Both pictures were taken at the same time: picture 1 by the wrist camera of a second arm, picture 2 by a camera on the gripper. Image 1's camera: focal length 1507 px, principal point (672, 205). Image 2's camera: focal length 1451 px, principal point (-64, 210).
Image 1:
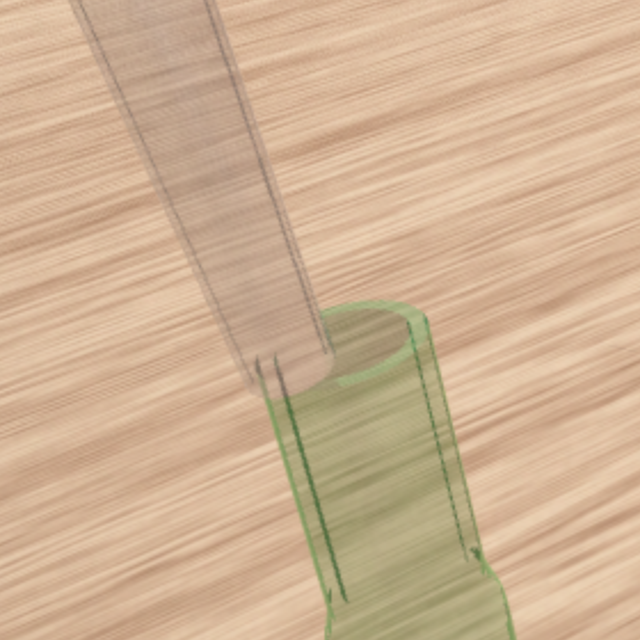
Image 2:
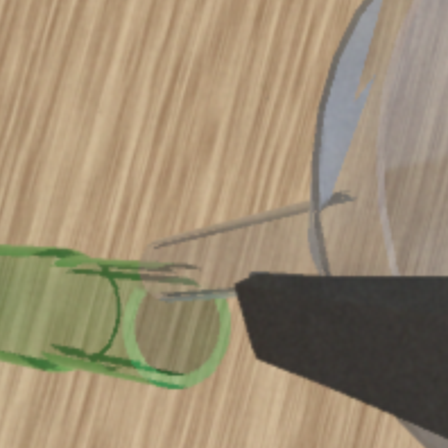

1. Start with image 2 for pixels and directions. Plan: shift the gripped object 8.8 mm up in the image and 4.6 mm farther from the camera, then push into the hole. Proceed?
No. That move goes the wrong way. Tilt the gripped object's back end 6.3 degrees down in the image and 3.4 degrees farther from the camera, pivoting on its tip. Move the gripped object 8.8 mm down in the image and 4.6 mm farther from the camera. Then slide it straight in.
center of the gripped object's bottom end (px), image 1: (290, 368)
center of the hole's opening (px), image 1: (342, 343)
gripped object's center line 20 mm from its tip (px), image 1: (230, 217)
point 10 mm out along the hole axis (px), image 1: (322, 267)
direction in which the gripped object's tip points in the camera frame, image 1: [0.18, 0.84, 0.52]
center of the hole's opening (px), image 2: (177, 326)
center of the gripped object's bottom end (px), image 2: (167, 269)
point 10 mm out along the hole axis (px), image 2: (212, 331)
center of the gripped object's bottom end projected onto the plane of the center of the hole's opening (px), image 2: (158, 268)
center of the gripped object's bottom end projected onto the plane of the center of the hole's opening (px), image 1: (296, 389)
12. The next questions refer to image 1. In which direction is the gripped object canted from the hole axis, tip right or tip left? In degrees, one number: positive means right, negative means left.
4.4
